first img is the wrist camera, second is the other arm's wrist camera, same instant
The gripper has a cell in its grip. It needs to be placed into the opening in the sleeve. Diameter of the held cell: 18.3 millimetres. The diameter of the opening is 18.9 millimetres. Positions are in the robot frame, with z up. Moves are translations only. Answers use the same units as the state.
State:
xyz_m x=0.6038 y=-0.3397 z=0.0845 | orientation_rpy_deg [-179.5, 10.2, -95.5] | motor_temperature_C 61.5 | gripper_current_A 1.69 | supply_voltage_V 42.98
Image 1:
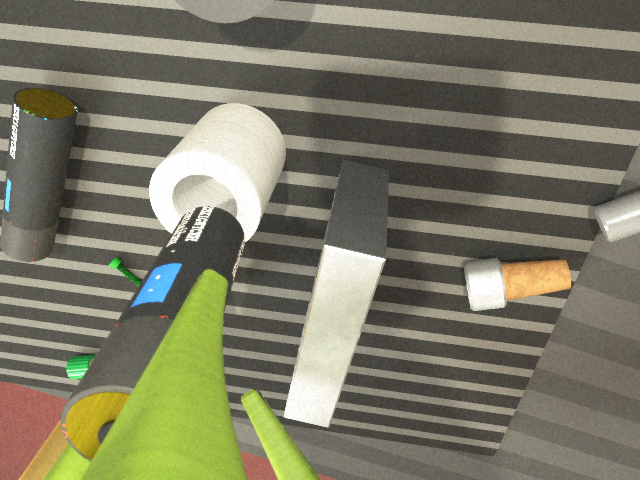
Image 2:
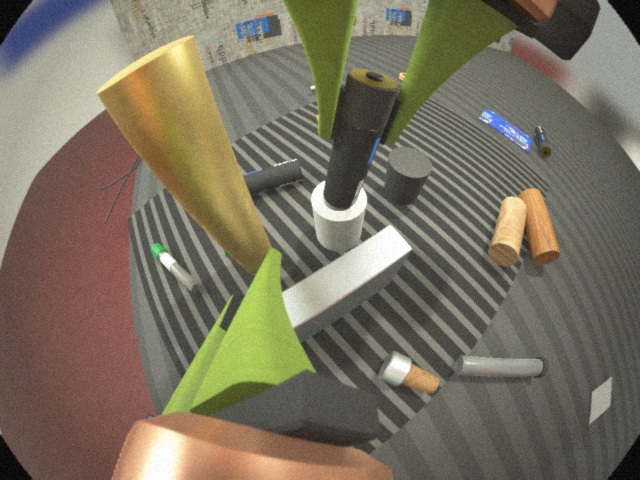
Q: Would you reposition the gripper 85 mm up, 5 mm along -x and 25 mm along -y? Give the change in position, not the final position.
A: x=-0.0050 y=-0.0250 z=0.0850
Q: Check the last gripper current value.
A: 1.69 A
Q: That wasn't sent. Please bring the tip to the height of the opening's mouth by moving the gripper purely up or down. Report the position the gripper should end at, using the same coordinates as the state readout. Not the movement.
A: x=0.6038 y=-0.3397 z=0.0747
